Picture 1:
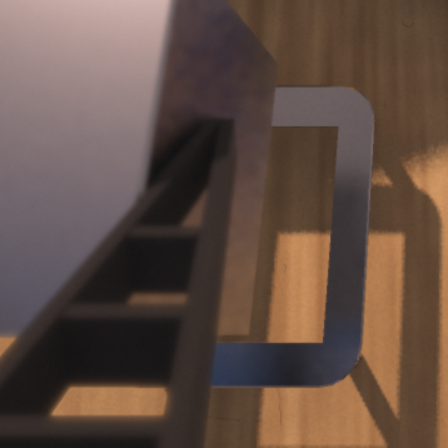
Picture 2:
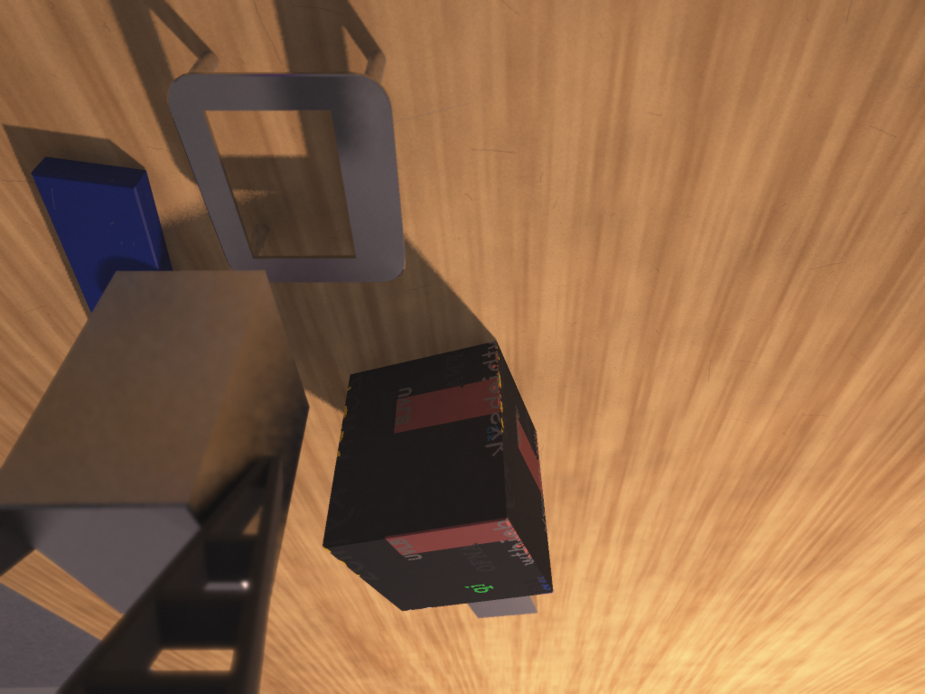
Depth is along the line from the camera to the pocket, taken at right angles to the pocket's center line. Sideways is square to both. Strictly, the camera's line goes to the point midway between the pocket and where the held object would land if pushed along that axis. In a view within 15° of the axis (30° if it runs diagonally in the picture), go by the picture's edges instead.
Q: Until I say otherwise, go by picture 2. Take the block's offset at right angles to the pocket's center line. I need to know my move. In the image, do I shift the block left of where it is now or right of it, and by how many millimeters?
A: Right of it, 1.7 mm

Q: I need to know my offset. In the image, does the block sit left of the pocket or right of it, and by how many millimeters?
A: Left of it, 1.7 mm
